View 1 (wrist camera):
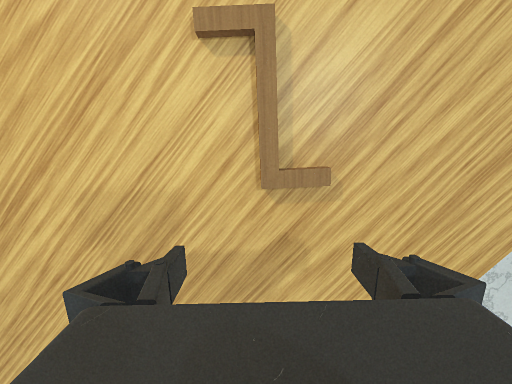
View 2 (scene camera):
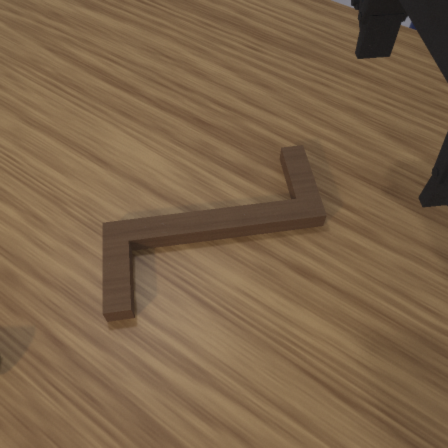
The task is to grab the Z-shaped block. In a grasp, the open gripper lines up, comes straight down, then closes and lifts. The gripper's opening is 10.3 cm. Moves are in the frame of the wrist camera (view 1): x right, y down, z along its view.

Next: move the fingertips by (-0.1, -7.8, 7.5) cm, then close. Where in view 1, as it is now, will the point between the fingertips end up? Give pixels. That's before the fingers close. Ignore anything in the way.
(263, 153)

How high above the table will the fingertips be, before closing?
0.7 cm

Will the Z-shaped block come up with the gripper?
Yes

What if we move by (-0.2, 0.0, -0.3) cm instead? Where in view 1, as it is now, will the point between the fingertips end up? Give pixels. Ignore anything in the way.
(266, 260)

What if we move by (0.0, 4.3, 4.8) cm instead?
(266, 294)

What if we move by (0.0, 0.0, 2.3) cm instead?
(267, 249)

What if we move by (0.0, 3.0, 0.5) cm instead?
(269, 303)
